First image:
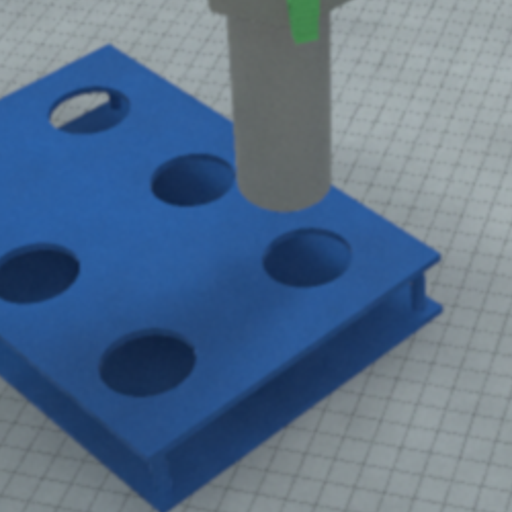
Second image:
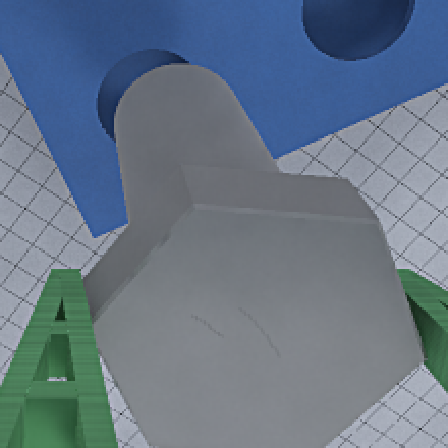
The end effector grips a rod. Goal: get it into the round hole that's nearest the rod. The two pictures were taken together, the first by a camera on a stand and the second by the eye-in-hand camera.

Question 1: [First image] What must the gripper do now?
Tilt the rod's back end 4 degrees to the left and 4 degrees further from the camera, pivoting on its tip. Move the rod 4 mm to the right and 1 mm further from the camera. Then slide it straight in.
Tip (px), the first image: [284, 184]
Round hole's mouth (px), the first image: [307, 257]
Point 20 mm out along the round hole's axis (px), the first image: [301, 208]
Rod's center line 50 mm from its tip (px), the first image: [279, 48]
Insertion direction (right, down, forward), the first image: [0.00, 0.69, 0.72]
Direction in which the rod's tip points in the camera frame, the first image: [-0.08, 0.66, 0.75]
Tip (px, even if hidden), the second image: [175, 120]
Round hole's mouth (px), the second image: [150, 102]
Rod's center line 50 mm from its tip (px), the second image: [211, 221]
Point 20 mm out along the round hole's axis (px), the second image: [164, 124]
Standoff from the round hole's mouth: 30 mm
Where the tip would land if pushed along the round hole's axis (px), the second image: [152, 86]
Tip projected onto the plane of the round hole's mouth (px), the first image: [294, 259]
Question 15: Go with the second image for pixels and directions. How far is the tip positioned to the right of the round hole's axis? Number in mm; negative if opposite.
0
